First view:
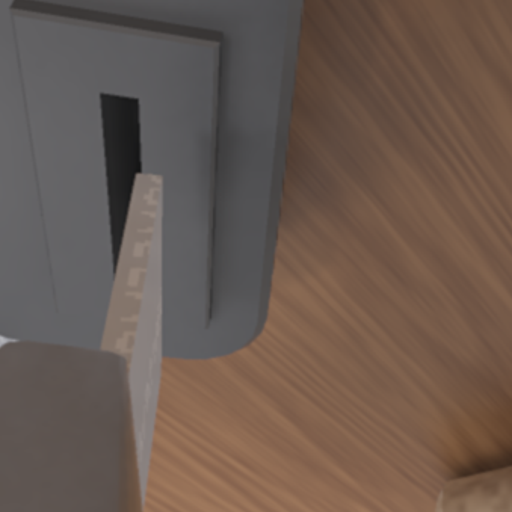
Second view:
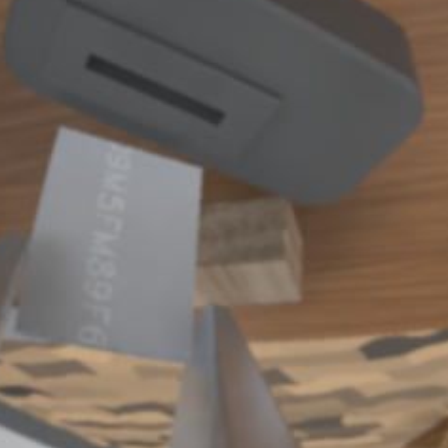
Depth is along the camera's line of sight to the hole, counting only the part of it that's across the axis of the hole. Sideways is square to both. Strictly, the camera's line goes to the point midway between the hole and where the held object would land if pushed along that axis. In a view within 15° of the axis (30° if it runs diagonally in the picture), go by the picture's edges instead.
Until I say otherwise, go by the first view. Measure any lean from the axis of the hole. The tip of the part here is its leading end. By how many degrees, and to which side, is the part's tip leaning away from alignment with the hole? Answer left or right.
3 degrees, left
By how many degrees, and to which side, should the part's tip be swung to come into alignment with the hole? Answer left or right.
3 degrees, right
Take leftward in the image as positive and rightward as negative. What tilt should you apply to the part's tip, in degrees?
-3°
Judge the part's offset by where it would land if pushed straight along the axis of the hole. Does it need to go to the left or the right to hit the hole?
left
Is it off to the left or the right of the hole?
right
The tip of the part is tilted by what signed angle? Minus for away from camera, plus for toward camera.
-8°
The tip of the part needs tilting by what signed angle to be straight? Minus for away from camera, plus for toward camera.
+8°
